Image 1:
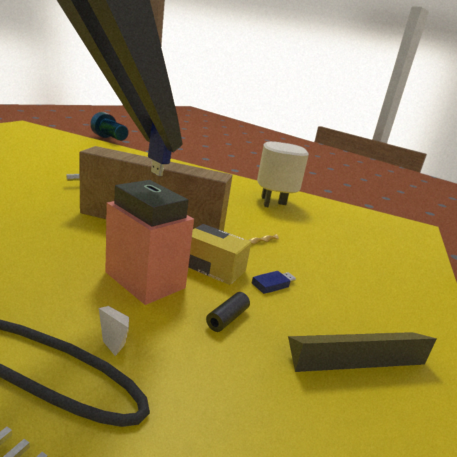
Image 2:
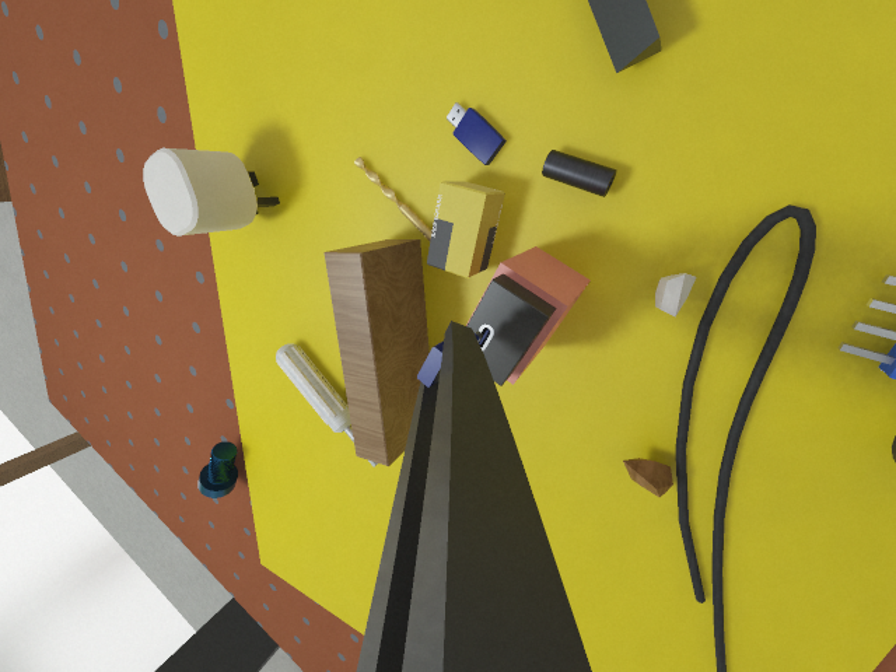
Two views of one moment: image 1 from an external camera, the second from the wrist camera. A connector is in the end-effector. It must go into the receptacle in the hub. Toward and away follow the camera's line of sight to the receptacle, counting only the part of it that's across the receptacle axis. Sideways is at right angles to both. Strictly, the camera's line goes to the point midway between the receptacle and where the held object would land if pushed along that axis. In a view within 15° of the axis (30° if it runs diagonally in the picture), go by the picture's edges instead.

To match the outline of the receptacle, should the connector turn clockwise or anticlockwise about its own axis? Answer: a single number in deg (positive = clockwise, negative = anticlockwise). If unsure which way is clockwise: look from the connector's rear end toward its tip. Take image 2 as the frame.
-1
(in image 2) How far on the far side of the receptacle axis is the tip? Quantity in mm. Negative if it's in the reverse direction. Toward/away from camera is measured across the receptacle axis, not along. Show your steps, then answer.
Image 2: tip at (475, 341), receptacle at (482, 337)
Image 1: tip at (156, 173), receptacle at (152, 188)
Let g be the gap along the axis, d the offset away from image 2's camera, and s the offset downward in image 2
s ≈ -0.8 mm
In image 2 it looks 2.7 mm out along the axis: 0.51 g + 0.86 d = 2.7
In image 1 it looks 7.8 mm out along the axis: 0.94 g + 0.32 d - 0.12 s = 7.8
Solving: g = 8.9 mm, d = -2.2 mm
=> -2.2
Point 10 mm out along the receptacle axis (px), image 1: (153, 170)
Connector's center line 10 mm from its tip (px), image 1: (159, 154)
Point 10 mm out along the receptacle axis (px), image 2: (471, 347)
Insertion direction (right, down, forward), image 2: [0.47, -0.32, 0.82]
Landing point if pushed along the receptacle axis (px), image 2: (485, 332)
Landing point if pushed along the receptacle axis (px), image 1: (155, 189)
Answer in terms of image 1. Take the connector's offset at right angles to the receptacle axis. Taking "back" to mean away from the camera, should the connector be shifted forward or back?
back
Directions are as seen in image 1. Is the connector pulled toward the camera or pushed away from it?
pulled
